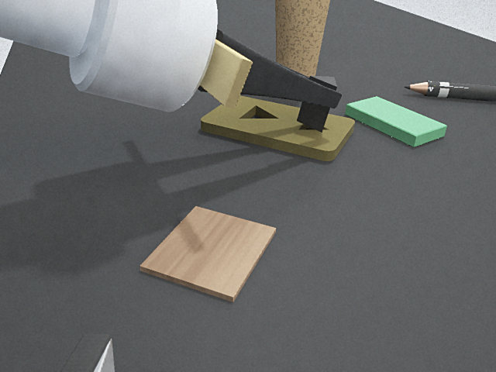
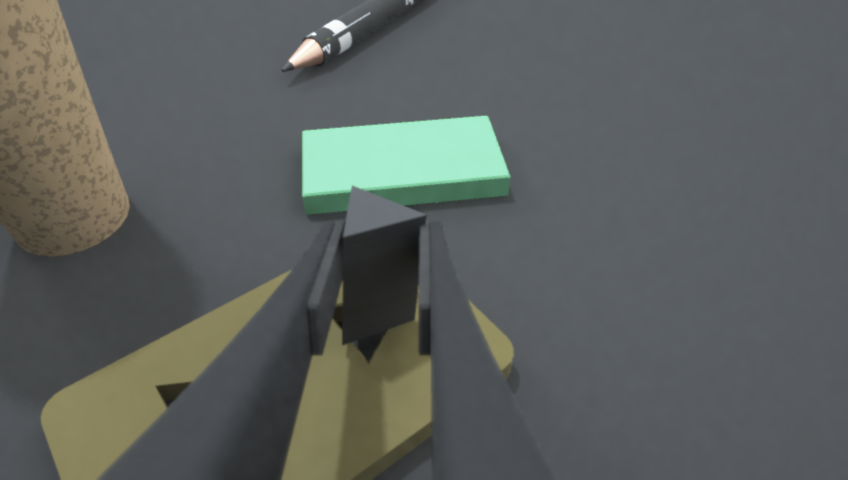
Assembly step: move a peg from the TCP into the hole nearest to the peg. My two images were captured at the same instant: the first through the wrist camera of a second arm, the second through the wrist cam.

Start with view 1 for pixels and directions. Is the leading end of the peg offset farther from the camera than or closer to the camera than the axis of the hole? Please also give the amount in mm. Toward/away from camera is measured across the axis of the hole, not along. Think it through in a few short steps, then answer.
View 1: lower end at [312, 124], hole at [311, 125]
View 2: lower end at [369, 317], hole at [365, 320]
Let g be the gap along the axis, d the offset away from view 1's camera, and s the offset to the right in view 1
s ≈ 0.8 mm
In view 1 it looks 0.8 mm out along the axis: 0.92 g + 0.4 d = 0.8
In view 2 it looks 1.1 mm across the axis (right is positive): -0.7 d + 0.71 s = 1.1
Solving: g = 1.2 mm, d = -0.8 mm
Answer: Closer, 0.8 mm

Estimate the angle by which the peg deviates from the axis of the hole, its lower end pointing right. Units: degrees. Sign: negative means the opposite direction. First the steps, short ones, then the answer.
Lower end at [312, 124]
30 mm back along its center line: [325, 83]
If it were straight, that would be at [317, 82]
The difference has a component of 8.2 px right
At about 1.54 px/mm, that's 8.2 / 1.54 = 5.3 mm
Its rear end leans asin(5.3 / 30) = 10° that way, so its lower end points left
Answer: -10

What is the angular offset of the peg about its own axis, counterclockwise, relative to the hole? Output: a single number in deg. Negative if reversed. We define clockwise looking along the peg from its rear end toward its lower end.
-38
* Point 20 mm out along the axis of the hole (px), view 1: [314, 98]
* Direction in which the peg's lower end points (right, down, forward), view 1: [-0.21, 0.83, 0.52]
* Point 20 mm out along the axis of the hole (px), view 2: [359, 269]
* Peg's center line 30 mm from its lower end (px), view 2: [373, 221]
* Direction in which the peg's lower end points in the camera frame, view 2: [-0.09, 0.79, 0.60]
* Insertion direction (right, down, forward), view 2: [0.00, 0.69, 0.72]
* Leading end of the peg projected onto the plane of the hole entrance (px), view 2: [369, 320]
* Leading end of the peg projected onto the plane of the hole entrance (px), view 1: [312, 126]
